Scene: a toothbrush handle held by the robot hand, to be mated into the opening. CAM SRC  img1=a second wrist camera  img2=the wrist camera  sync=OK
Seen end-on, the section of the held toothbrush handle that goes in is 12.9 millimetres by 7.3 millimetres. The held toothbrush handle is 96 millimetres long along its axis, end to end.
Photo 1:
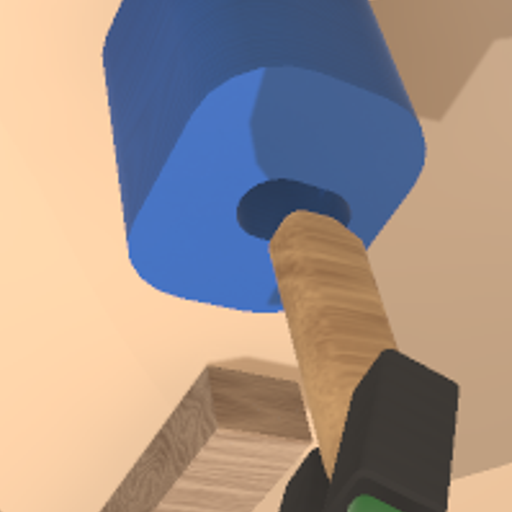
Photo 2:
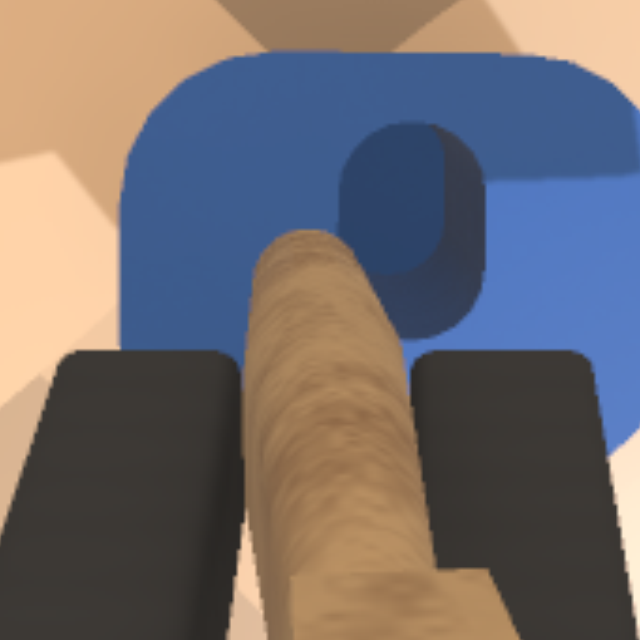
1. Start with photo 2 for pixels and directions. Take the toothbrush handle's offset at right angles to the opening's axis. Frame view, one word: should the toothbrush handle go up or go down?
up
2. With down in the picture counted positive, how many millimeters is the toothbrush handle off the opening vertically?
4 mm
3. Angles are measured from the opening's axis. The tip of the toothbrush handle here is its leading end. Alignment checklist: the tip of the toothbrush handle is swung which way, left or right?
left
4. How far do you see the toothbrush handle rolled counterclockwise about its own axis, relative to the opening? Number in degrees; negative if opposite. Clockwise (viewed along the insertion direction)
1
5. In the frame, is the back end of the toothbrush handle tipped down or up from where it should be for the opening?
up
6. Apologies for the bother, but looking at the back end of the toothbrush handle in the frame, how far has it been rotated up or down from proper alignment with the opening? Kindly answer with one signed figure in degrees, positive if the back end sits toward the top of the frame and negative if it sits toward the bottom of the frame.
+2°
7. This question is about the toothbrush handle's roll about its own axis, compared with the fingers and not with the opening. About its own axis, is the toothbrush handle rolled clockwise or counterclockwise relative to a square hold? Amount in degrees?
0°
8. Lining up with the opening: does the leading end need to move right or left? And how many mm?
8 mm right
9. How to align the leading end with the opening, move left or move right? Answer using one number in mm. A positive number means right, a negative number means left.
8
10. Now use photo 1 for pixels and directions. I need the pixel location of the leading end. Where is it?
(310, 225)
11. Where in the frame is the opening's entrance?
(294, 215)
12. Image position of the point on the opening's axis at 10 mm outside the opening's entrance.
(308, 265)
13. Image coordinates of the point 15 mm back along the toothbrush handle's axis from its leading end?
(337, 315)
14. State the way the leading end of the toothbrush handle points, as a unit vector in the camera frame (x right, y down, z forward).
[-0.29, -0.78, 0.55]
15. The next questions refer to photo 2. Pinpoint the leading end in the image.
(306, 316)
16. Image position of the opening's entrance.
(411, 231)
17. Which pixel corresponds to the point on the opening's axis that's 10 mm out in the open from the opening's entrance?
(421, 248)
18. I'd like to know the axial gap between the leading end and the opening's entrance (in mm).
12
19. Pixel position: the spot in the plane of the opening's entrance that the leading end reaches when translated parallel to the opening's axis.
(307, 289)
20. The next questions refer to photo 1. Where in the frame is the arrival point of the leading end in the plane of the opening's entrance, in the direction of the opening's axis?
(293, 164)
